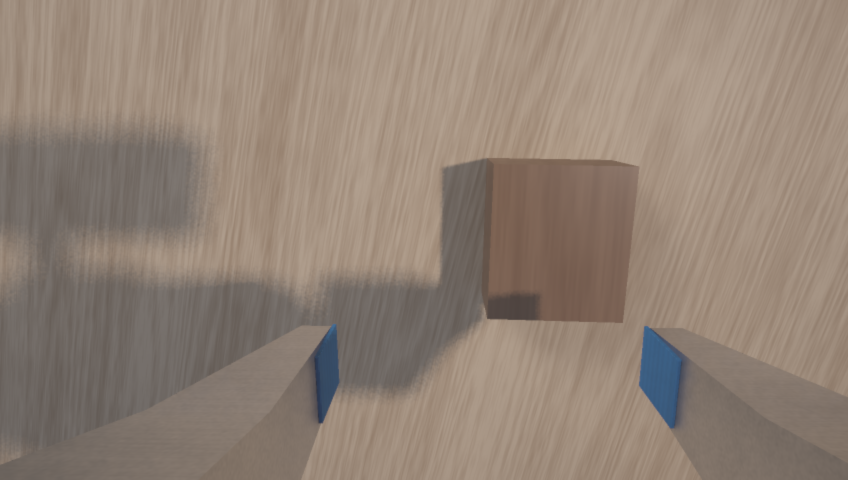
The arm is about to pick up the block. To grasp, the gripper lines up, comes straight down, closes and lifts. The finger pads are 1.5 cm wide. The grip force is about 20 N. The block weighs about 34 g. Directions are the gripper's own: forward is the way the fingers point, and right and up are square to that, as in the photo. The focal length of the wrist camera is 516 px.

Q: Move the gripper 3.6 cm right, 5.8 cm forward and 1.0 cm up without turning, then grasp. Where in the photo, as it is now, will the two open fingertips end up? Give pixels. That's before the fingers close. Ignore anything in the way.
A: (474, 254) and (688, 254)

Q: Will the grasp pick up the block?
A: Yes.

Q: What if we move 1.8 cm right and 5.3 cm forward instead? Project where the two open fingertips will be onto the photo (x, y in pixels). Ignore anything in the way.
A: (421, 286) and (636, 287)

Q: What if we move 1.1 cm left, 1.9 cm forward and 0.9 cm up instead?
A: (311, 292) and (577, 293)
